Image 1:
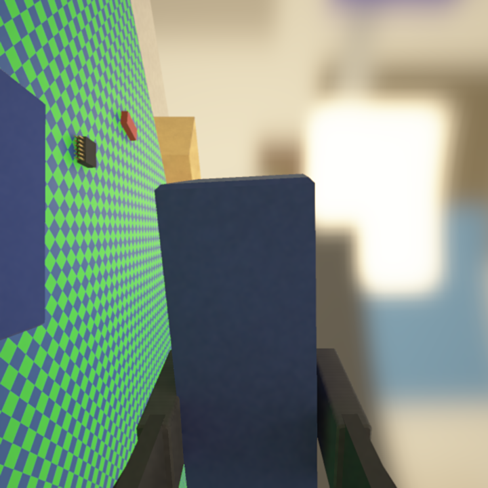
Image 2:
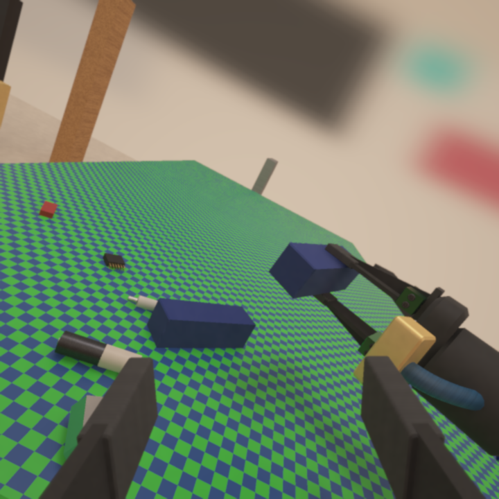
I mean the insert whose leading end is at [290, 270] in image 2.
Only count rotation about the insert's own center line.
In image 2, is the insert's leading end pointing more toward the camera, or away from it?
toward
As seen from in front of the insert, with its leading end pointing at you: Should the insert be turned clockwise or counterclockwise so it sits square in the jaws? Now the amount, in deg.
counterclockwise, 6 degrees
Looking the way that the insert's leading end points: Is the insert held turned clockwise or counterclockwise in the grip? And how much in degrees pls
counterclockwise, 6 degrees
